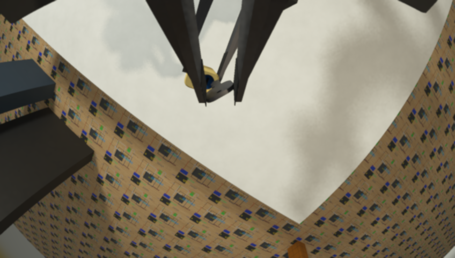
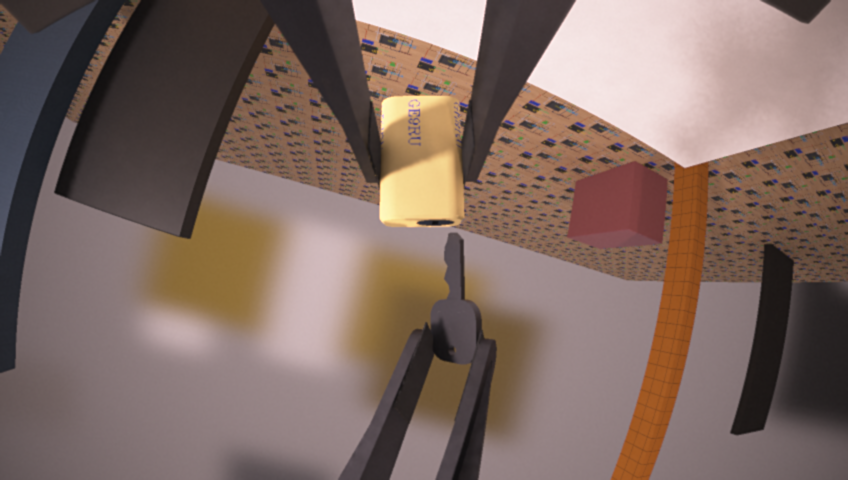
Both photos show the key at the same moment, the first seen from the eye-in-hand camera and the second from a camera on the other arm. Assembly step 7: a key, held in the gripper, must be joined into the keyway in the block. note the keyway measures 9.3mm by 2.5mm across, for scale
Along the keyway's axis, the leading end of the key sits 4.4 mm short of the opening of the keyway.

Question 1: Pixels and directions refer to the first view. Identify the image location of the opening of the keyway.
[206, 82]
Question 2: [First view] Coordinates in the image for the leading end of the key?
[214, 82]
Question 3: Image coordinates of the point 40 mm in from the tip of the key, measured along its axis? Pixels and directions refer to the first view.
[219, 91]
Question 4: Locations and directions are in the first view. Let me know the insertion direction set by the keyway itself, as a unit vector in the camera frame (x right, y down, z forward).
[-0.16, -0.39, 0.91]
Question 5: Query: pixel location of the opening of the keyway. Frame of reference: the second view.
[435, 222]
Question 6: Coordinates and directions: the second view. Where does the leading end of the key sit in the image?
[453, 232]
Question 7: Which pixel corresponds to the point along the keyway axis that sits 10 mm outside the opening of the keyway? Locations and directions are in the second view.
[435, 248]
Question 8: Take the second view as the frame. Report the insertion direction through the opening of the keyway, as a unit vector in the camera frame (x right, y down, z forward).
[-0.01, -0.99, 0.12]
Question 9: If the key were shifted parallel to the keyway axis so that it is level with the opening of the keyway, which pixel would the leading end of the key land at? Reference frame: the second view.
[452, 221]
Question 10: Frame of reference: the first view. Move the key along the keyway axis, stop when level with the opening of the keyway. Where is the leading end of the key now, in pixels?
[214, 81]
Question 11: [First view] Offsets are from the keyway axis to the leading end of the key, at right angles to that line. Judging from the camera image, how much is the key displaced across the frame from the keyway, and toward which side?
7.1 mm toward the right
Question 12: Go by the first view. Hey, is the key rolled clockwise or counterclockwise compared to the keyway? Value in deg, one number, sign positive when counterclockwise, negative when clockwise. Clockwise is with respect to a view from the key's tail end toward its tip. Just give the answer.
-40.3
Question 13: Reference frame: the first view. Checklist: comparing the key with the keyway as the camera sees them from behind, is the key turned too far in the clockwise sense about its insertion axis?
Yes
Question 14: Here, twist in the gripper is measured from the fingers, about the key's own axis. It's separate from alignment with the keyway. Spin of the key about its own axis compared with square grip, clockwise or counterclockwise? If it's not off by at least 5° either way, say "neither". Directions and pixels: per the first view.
Counterclockwise
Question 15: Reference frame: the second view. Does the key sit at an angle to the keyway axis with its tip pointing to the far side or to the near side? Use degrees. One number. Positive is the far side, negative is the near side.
-0.4
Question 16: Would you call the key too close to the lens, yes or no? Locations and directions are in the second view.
Yes
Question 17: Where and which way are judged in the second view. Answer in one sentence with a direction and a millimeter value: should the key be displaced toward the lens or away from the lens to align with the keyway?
It should be displaced 2.4 mm away from the lens.
